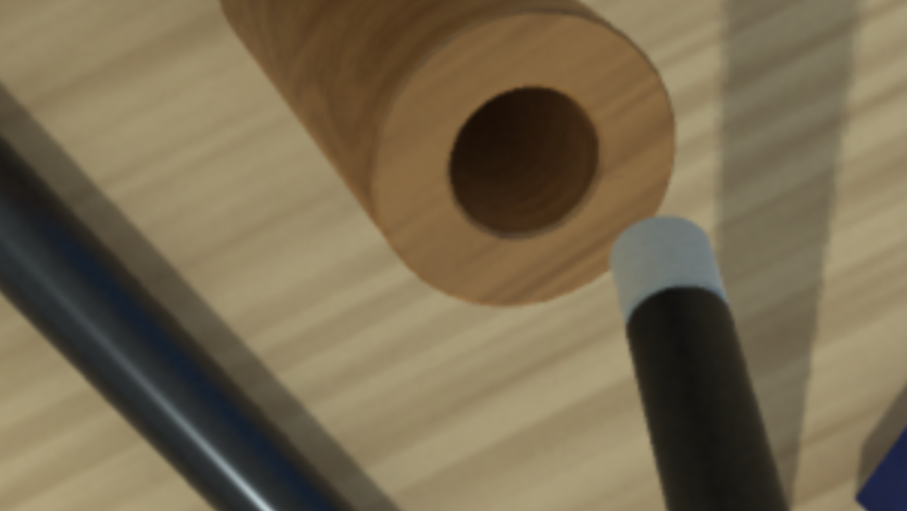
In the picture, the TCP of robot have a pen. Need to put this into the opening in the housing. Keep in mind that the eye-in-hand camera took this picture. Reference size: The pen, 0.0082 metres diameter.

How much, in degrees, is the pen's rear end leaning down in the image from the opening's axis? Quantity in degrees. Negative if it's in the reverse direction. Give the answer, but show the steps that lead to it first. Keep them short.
Leading end at (658, 249)
20 mm back along its center line: (700, 410)
If it were straight, that would be at (761, 347)
The difference has a component of 66.4 px down in the image
At about 12.39 px/mm, that's 66.4 / 12.39 = 5.4 mm
Its rear end leans asin(5.4 / 20) = 16° that way, so its leading end points up in the image
Answer: 16

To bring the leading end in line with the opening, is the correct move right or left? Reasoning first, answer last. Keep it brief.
Leading end at (658, 249), opening at (526, 162)
Gap along the axis ≈ 19.7 mm
Pushed straight in, it lands at (576, 170)
Its miss has a component of 51.3 px right
Scale that way ≈ 10.7 px/mm
Offset = 51.3 / 10.7 = 4.8 mm
Answer: left

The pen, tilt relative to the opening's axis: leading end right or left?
right

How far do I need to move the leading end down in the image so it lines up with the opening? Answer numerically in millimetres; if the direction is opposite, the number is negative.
-1.0

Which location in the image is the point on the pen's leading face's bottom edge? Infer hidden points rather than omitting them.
(653, 279)

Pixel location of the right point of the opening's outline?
(600, 158)

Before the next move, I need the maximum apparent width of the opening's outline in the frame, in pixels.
158 px

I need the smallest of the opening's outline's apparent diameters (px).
139 px

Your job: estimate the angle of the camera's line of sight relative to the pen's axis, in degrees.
38 degrees

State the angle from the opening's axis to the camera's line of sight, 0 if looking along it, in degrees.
27 degrees

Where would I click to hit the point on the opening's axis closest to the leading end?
(603, 240)
